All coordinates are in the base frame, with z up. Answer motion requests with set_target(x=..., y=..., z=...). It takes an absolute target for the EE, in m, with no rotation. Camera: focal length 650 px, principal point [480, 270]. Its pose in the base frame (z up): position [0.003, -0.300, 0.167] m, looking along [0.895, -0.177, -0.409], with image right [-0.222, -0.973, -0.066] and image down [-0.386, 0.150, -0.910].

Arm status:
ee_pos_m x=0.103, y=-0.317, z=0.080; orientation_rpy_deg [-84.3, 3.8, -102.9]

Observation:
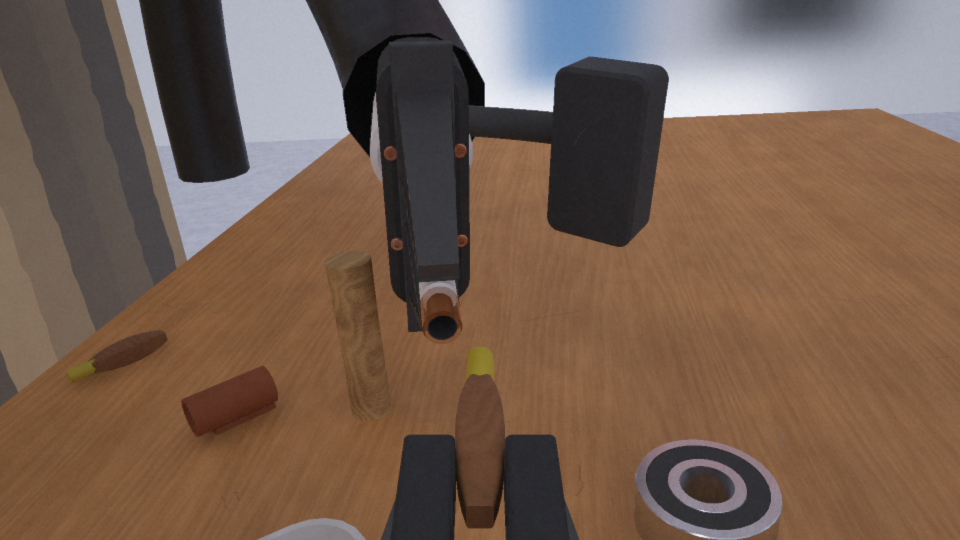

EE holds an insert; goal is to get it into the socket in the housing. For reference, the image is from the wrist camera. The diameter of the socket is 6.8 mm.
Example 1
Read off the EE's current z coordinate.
0.080
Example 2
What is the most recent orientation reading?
[-84.3, 3.8, -102.9]
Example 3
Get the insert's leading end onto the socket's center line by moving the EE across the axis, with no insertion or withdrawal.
set_target(x=0.103, y=-0.309, z=0.087)
